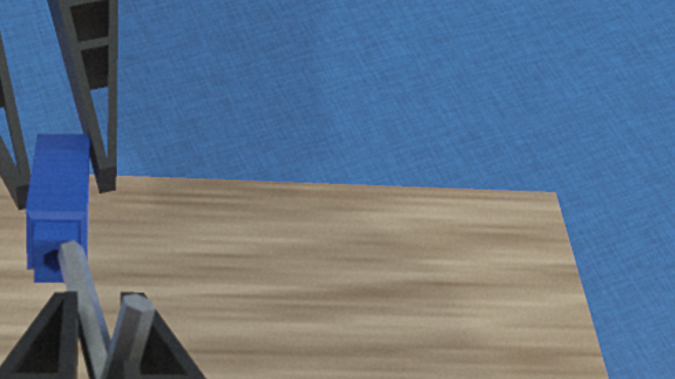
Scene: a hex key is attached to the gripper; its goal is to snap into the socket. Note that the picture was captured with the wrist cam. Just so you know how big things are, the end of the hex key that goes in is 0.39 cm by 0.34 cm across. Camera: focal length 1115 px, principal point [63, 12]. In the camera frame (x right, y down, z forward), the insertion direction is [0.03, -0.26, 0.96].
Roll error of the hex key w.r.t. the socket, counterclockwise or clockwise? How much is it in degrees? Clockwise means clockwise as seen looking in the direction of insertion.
14° clockwise
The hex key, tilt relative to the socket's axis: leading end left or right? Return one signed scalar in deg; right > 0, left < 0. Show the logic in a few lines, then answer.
Leading end at [70, 251]
30 mm back along its center line: [102, 366]
If it were straight, that would be at [64, 365]
The difference has a component of 38.0 px right
At about 8.15 px/mm, that's 38.0 / 8.15 = 4.7 mm
Its tail end leans asin(4.7 / 30) = 9° that way, so its leading end points left
So: -9
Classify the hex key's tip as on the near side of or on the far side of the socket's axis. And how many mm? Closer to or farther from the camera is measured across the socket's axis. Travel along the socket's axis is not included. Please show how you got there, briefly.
Leading end at [70, 251], socket at [55, 261]
Gap along the axis ≈ 0.4 mm
Pushed straight in, it lands at [70, 250]
Its miss has a component of 12.3 px to the near side
Scale that way ≈ 6.08 px/mm
Offset = 12.3 / 6.08 = 2.0 mm
So: 2.0 mm to the near side
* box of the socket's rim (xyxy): [42, 249, 67, 273]
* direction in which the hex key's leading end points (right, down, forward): [-0.12, -0.27, 0.96]
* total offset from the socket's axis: 3.0 mm
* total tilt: 9°
